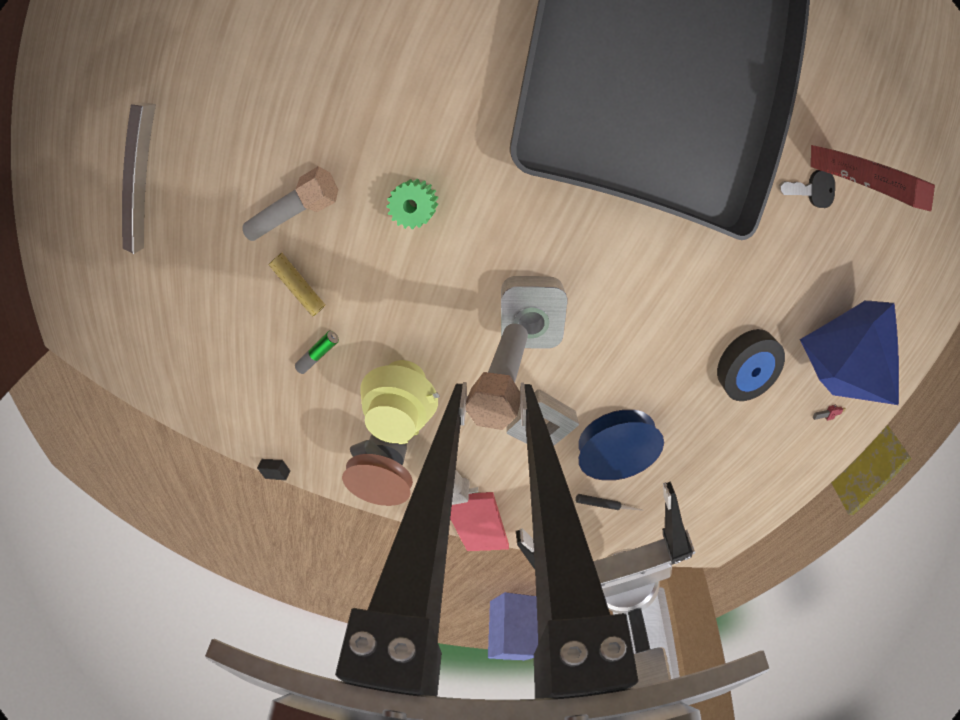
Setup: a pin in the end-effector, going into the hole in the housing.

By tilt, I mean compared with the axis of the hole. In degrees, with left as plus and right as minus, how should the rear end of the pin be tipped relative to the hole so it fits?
-12°
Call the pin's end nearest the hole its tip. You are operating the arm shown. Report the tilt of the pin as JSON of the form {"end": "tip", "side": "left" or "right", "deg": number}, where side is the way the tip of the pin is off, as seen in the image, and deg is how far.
{"end": "tip", "side": "right", "deg": 12}
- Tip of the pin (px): (515, 334)
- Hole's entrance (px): (531, 323)
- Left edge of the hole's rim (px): (518, 324)
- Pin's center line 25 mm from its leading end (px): (507, 360)
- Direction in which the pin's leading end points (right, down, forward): [0.25, -0.57, 0.78]
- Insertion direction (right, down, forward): [0.04, -0.58, 0.81]
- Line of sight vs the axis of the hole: 30°
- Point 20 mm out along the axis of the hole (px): (534, 342)
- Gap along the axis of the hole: 11.6 mm
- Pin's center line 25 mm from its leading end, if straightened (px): (517, 360)
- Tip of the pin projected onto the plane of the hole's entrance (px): (514, 323)
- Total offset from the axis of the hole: 9.6 mm
